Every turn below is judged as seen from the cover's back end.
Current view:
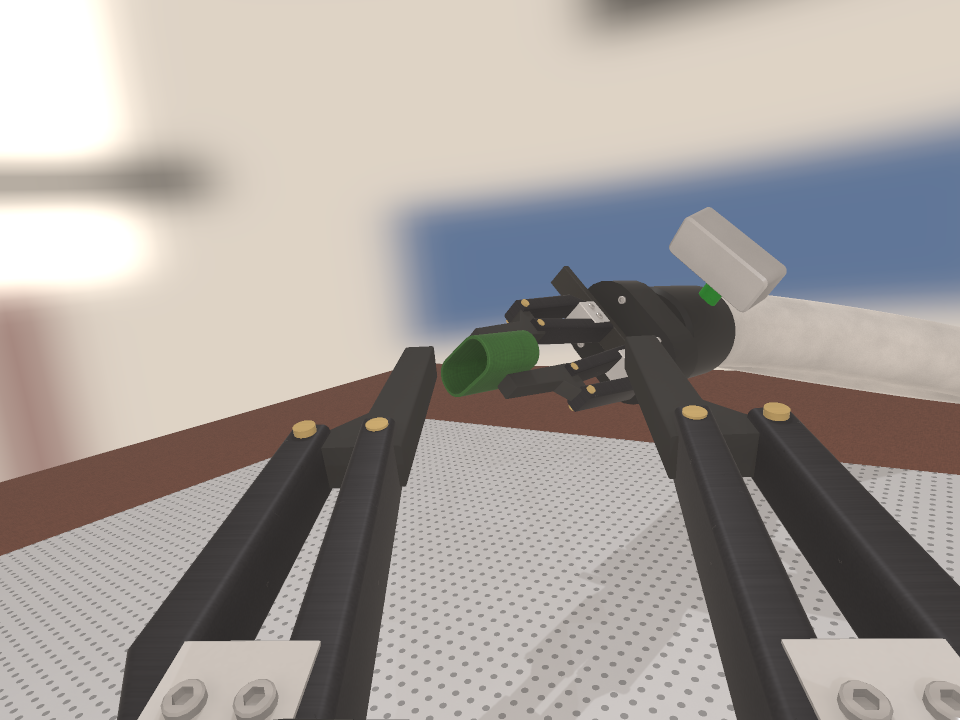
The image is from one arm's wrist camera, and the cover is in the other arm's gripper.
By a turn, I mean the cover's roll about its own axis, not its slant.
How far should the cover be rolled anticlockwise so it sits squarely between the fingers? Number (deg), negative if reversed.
-7.1

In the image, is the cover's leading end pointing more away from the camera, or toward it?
toward
